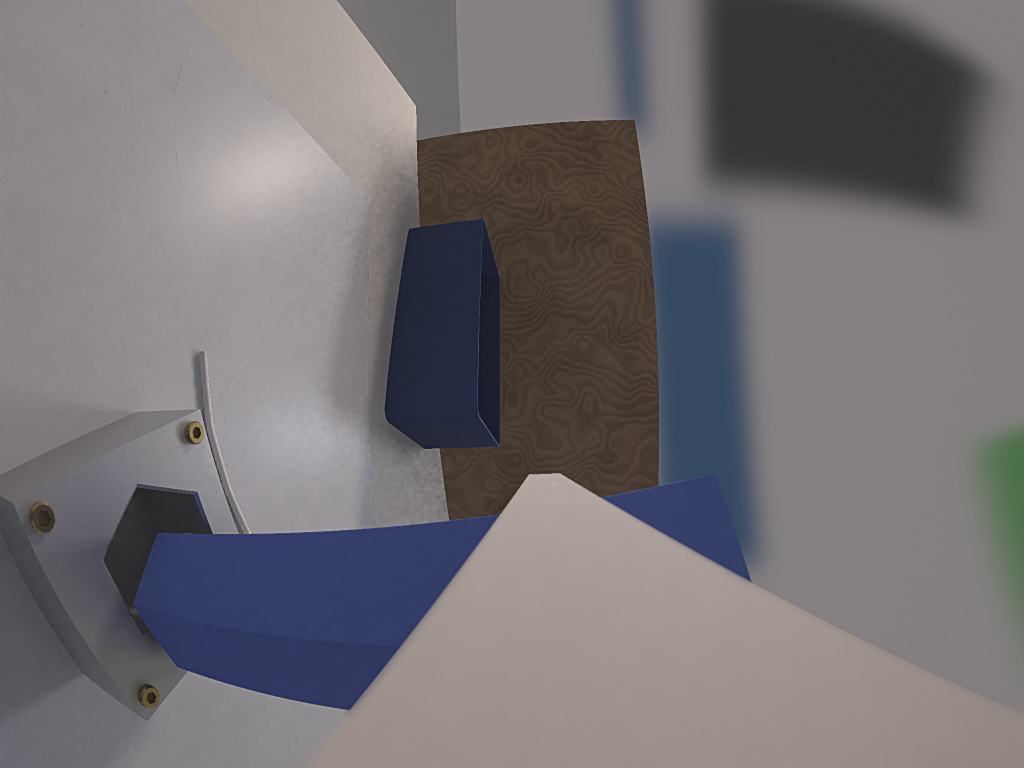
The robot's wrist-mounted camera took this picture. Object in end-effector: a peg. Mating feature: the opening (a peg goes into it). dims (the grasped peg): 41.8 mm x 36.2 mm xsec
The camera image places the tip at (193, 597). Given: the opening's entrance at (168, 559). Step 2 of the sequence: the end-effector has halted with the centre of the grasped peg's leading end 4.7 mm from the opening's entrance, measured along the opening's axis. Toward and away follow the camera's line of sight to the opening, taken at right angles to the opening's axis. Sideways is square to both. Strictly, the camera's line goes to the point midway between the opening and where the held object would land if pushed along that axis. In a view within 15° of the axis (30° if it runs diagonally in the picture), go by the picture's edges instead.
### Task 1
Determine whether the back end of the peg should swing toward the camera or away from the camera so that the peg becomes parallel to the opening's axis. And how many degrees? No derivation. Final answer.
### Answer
away, 5.4°
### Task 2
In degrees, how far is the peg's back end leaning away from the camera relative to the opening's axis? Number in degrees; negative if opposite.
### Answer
-5.4
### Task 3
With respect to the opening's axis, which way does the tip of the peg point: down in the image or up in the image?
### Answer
down
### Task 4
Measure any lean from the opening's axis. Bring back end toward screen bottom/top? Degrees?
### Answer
Toward screen bottom, 5.6°
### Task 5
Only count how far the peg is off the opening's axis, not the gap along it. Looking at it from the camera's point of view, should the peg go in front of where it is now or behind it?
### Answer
front
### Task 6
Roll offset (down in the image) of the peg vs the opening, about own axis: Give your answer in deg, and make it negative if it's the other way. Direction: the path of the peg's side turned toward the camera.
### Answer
+0.1
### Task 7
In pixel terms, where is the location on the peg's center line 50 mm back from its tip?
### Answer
(331, 613)
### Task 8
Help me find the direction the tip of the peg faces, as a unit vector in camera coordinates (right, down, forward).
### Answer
[-0.97, 0.19, 0.12]
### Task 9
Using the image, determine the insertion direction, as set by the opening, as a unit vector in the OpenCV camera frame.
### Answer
[-0.99, 0.06, 0.10]
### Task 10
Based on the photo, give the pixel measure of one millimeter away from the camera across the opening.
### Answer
2.7
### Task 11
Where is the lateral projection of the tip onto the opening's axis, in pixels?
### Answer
(177, 562)
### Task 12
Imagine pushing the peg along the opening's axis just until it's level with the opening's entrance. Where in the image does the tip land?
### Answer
(183, 594)
